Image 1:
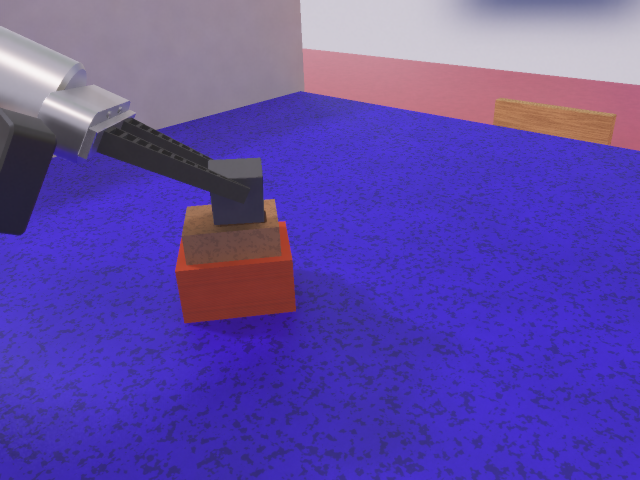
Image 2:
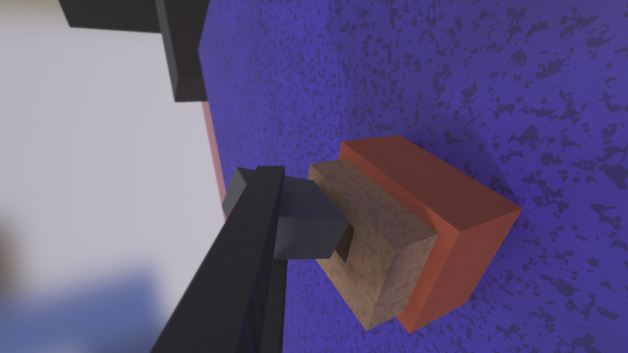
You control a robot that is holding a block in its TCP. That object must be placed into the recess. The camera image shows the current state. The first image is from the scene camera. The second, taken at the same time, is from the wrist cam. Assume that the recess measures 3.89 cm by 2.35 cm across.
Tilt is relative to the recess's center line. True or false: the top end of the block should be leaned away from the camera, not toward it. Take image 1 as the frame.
True
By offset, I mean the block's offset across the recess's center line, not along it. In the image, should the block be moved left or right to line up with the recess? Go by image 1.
Right
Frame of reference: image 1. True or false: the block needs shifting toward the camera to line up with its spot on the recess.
False
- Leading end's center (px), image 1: x=238, y=213
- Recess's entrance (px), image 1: x=241, y=218
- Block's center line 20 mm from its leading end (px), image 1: x=237, y=194
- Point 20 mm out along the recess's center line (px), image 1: x=239, y=195
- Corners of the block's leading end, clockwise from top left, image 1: x=214, y=205, x=262, y=202, x=264, y=222, x=214, y=225
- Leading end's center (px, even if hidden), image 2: x=321, y=217
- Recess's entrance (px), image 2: x=329, y=223
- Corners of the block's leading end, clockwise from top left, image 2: x=313, y=180, x=349, y=222, x=329, y=258, x=298, y=213
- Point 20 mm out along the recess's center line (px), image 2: x=296, y=231
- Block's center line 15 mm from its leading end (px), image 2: x=296, y=215
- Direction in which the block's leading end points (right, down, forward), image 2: [0.79, 0.14, 0.60]
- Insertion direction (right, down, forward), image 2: [0.86, -0.16, 0.48]
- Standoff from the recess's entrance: 7 mm
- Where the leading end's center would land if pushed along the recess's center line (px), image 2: x=333, y=214
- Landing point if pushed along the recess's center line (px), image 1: x=239, y=222
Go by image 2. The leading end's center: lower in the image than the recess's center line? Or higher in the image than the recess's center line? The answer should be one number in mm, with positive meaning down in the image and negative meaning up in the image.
-4
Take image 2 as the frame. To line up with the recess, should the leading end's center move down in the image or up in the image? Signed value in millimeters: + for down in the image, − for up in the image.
+4
